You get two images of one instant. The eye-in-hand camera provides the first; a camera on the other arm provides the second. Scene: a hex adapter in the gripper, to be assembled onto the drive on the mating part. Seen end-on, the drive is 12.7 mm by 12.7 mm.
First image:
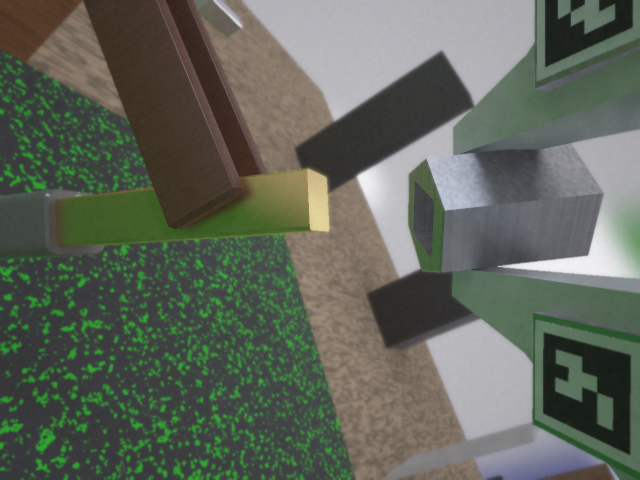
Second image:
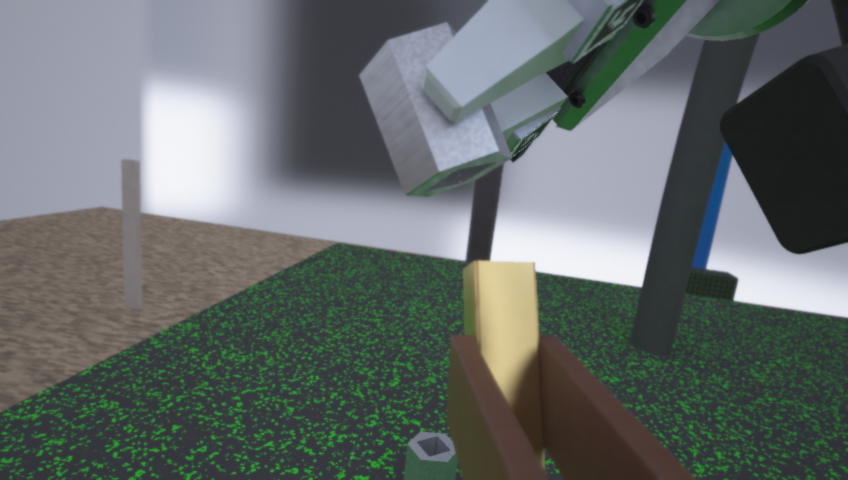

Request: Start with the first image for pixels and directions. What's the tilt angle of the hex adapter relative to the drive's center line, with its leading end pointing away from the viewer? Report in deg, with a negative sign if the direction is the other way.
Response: -22
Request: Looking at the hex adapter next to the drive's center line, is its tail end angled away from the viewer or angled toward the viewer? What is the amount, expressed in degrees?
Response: Away, 22 deg
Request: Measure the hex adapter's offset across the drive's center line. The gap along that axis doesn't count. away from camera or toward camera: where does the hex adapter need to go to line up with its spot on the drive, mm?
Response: toward camera, 6 mm
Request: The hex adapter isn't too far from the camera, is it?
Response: Yes, it is.
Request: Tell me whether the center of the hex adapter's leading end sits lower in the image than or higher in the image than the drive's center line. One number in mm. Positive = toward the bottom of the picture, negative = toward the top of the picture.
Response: +5
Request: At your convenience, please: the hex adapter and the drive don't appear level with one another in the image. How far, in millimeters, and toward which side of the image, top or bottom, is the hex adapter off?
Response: Toward the bottom, 5 mm
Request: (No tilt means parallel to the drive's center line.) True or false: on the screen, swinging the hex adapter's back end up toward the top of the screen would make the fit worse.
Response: True
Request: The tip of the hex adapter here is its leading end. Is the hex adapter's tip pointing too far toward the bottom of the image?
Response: Yes
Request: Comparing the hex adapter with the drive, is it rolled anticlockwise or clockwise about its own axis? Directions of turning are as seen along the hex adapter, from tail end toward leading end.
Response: Anticlockwise
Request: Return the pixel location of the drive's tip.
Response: (319, 201)
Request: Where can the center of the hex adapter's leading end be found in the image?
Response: (422, 218)
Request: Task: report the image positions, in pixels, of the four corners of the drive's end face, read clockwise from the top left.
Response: (307, 167), (326, 177), (329, 231), (310, 230)
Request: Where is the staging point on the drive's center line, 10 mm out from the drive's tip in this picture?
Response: (363, 197)
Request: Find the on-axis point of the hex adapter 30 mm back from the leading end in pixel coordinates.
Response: (558, 203)
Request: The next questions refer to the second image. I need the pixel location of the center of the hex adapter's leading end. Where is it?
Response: (460, 176)
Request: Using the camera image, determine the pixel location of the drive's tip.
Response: (497, 265)
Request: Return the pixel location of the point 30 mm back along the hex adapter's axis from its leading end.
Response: (413, 58)
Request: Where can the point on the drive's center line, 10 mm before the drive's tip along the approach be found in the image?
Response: (496, 219)
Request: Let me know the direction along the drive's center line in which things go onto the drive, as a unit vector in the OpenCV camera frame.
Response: [0.00, 0.98, -0.20]
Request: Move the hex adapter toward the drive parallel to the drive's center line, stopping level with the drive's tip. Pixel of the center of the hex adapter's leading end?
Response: (461, 268)
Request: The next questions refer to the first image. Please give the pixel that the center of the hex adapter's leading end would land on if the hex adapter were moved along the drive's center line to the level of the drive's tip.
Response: (329, 225)
